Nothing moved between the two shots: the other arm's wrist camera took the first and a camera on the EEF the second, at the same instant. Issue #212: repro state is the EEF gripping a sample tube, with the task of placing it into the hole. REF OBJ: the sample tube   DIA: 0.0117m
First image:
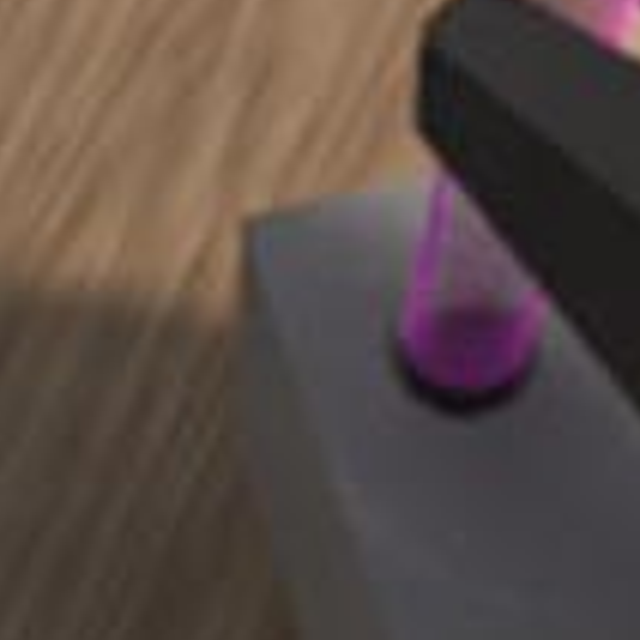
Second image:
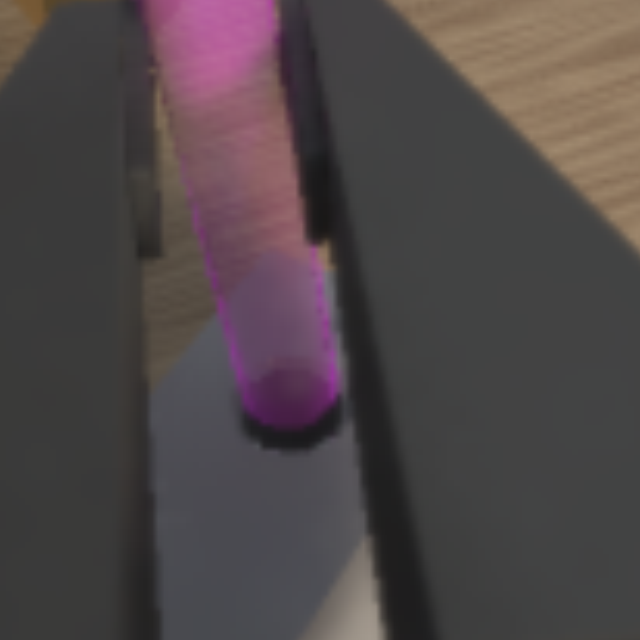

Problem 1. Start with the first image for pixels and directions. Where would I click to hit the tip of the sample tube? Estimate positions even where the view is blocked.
(463, 336)
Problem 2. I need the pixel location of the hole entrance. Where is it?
(462, 352)
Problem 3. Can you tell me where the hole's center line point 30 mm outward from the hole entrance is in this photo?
(485, 153)
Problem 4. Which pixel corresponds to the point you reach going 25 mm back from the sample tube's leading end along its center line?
(498, 208)
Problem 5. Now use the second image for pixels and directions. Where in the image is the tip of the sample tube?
(290, 388)
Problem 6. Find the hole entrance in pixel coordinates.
(291, 403)
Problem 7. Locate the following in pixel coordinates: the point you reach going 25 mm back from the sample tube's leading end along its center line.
(264, 269)
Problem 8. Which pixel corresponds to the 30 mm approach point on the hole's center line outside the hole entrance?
(281, 228)
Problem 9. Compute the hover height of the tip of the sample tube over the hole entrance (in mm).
2.7 mm
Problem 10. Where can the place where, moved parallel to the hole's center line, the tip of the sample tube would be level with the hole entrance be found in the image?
(291, 403)
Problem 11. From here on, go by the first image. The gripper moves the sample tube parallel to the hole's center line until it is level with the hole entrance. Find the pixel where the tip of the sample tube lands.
(462, 352)
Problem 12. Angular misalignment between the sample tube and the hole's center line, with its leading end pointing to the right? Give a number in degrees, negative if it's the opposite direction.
-4
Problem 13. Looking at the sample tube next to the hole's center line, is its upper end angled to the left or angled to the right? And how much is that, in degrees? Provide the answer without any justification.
Right, 4 degrees
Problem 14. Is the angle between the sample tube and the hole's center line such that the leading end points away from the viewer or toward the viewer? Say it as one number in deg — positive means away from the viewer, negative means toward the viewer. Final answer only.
8
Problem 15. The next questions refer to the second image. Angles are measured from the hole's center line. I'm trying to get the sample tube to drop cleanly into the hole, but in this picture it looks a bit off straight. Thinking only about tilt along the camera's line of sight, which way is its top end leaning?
Toward the camera
